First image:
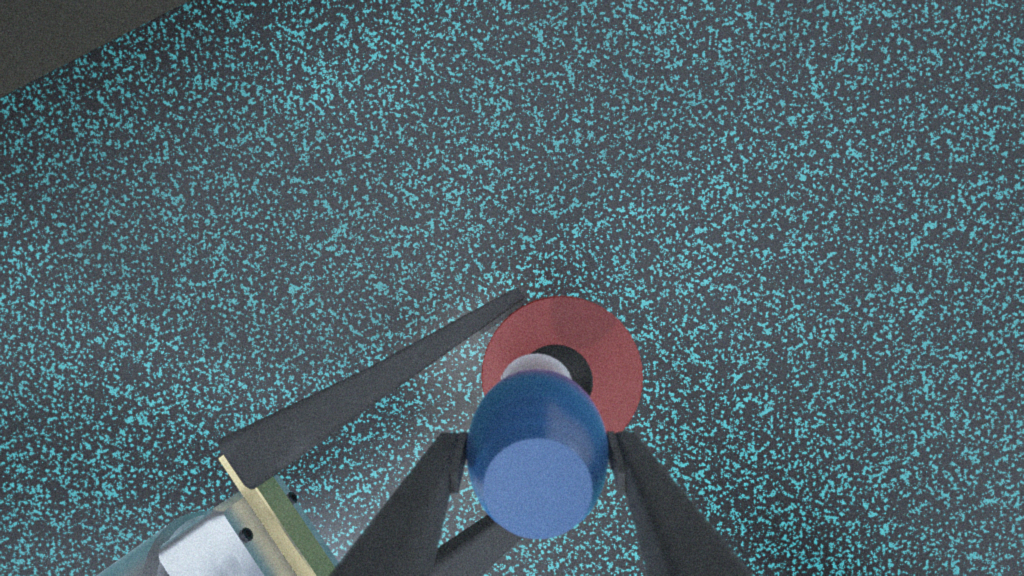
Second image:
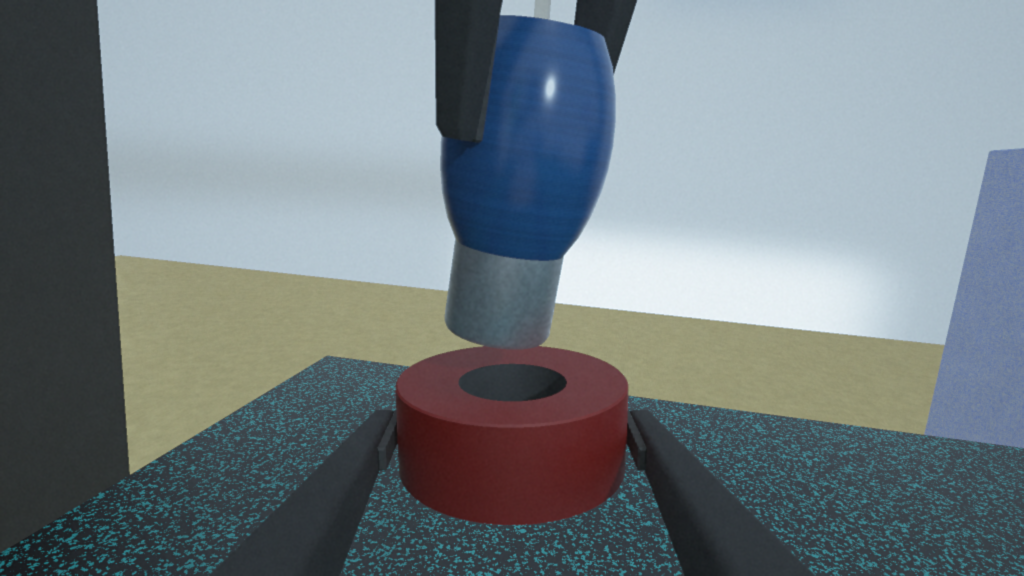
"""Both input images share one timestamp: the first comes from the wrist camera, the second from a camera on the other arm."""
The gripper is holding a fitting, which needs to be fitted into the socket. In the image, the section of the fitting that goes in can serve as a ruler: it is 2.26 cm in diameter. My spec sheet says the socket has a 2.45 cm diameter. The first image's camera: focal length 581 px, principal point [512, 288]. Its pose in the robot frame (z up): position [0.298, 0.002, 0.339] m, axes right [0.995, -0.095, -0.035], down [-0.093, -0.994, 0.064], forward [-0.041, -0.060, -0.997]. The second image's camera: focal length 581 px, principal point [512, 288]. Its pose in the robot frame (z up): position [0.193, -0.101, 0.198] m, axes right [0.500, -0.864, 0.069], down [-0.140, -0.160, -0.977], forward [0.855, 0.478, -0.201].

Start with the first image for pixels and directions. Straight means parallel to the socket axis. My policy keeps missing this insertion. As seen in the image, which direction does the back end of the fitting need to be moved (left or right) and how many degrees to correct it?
Left, 2 degrees

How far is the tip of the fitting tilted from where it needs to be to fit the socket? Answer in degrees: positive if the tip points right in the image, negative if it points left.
-2°

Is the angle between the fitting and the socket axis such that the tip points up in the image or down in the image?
up

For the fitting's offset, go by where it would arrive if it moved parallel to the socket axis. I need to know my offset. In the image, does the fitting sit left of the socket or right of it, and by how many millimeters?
Left of it, 6 mm

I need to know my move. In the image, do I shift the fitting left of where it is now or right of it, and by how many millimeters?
Right of it, 6 mm
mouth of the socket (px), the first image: [555, 381]
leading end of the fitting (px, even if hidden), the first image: [536, 388]
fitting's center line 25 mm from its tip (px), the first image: [536, 421]
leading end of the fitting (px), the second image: [496, 329]
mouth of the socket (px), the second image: [512, 380]
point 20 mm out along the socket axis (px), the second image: [512, 294]
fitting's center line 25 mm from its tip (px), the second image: [515, 213]
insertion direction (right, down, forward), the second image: [0.00, 0.98, 0.19]
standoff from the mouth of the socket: 13 mm
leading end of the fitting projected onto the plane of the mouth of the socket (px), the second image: [496, 388]
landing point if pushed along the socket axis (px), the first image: [537, 381]
